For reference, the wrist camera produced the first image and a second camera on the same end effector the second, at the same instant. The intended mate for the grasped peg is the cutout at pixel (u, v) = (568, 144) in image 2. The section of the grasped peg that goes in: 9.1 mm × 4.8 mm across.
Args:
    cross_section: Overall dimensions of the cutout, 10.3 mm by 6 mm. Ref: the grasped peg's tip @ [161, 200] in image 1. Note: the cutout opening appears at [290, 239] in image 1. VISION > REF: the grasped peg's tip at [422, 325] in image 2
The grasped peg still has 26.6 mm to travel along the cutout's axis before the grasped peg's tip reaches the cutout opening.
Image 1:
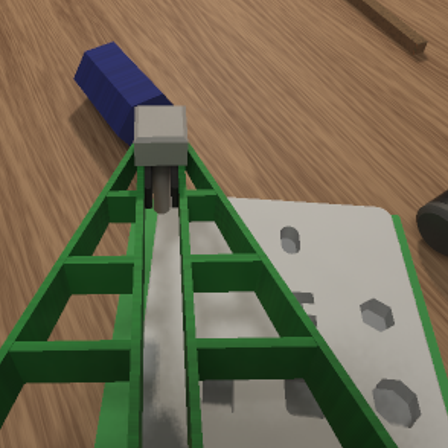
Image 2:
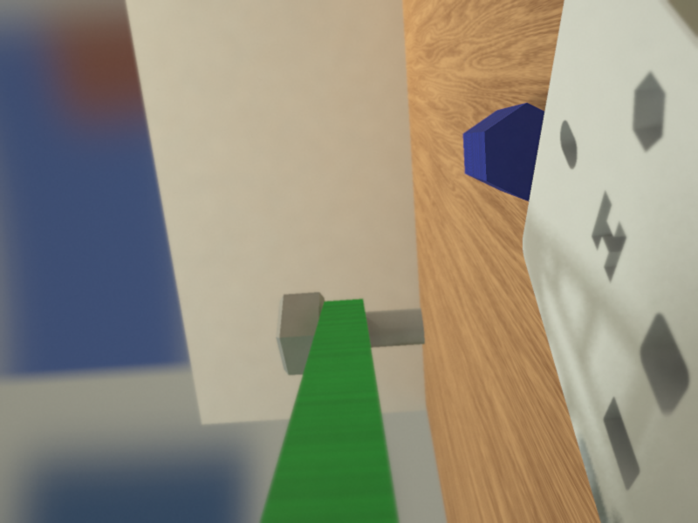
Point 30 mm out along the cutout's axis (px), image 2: [399, 158]
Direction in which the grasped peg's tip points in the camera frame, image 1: [0.01, 0.74, 0.67]
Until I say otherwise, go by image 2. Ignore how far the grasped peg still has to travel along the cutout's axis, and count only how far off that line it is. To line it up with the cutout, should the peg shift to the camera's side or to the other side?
the camera's side
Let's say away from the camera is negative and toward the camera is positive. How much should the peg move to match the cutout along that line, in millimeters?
+24 mm
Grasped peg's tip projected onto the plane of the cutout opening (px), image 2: [545, 317]
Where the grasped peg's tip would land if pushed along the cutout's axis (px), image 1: [163, 253]
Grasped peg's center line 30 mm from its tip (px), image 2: [286, 334]
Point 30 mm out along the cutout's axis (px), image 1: [306, 179]
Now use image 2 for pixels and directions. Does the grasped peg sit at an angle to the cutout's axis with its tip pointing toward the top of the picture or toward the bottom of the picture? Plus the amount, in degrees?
0°
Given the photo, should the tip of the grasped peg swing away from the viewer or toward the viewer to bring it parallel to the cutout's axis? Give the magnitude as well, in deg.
0°
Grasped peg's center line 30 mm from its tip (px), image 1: [160, 124]
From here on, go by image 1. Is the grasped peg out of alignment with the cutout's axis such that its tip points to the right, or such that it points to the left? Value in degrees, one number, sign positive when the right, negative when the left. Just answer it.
0
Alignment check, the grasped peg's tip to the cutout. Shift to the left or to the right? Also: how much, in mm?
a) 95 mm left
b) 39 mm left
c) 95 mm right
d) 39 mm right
d
